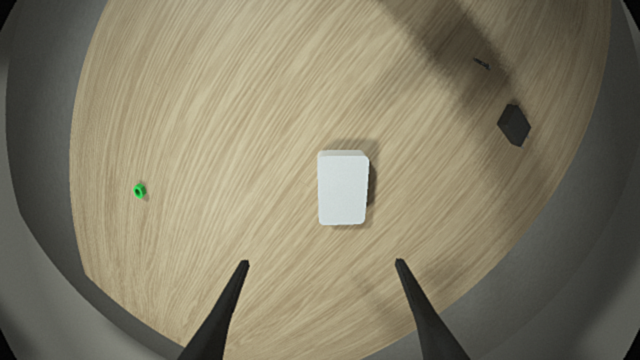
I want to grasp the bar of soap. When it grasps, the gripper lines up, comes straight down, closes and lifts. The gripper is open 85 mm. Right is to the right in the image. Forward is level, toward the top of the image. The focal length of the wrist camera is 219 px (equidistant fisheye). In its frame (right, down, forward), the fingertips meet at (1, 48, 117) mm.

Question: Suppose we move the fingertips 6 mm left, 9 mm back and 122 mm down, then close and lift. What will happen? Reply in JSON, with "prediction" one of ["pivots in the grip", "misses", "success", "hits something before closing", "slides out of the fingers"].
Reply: {"prediction": "hits something before closing"}

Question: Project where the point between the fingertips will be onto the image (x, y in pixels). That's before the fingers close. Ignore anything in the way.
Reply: (315, 189)

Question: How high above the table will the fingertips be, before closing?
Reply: 13 mm
